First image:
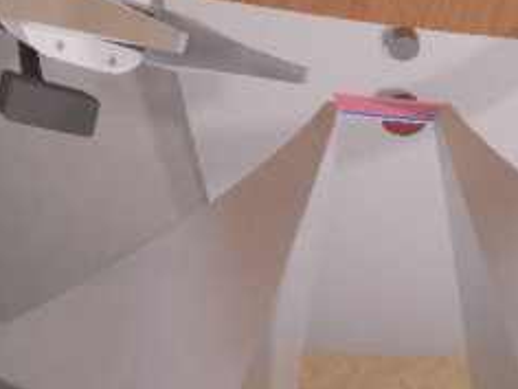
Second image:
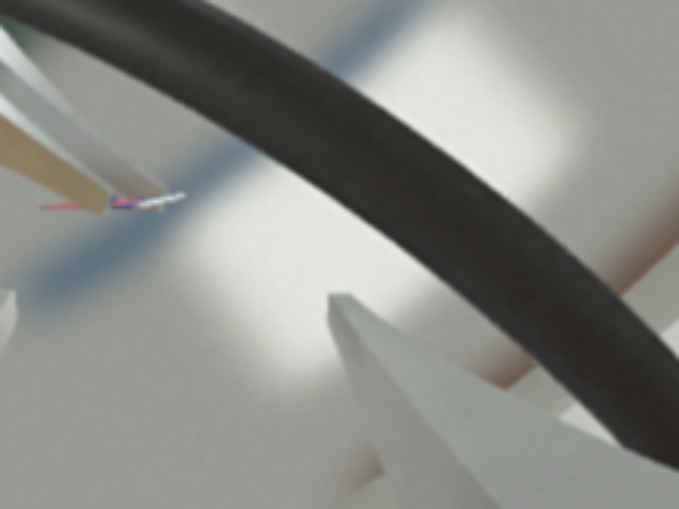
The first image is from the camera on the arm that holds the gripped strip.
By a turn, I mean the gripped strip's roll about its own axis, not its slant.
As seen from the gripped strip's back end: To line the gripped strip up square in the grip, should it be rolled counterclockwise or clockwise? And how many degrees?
counterclockwise, 5°

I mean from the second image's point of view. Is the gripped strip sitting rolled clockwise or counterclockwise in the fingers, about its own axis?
counterclockwise

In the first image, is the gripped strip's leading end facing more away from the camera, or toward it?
away

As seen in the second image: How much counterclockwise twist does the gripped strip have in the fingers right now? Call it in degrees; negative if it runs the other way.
+5
